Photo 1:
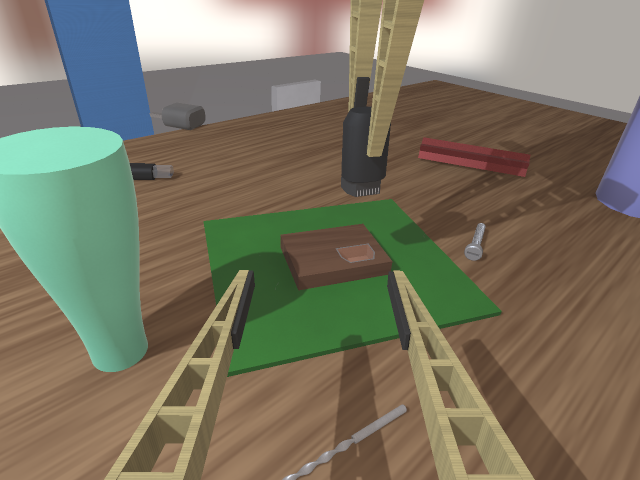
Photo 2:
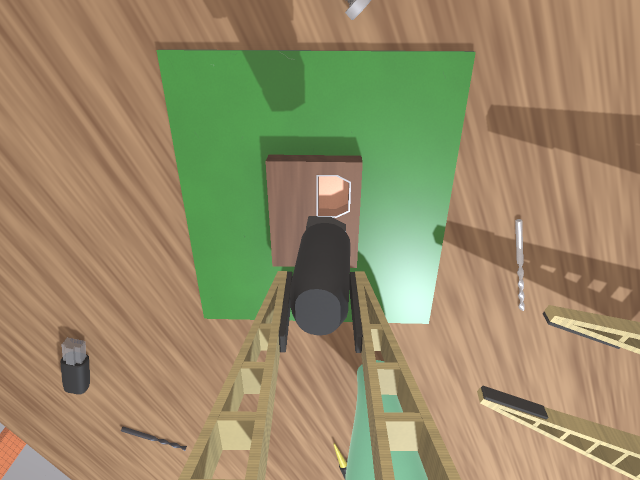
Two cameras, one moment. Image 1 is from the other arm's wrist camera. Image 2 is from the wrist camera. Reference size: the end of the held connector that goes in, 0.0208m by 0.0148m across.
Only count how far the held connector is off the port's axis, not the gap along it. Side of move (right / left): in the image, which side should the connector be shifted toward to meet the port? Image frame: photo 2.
Right
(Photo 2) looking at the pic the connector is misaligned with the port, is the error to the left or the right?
to the left
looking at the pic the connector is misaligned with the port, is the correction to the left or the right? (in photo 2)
to the right
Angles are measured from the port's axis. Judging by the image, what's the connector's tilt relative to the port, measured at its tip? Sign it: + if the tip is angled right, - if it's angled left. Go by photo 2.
3°
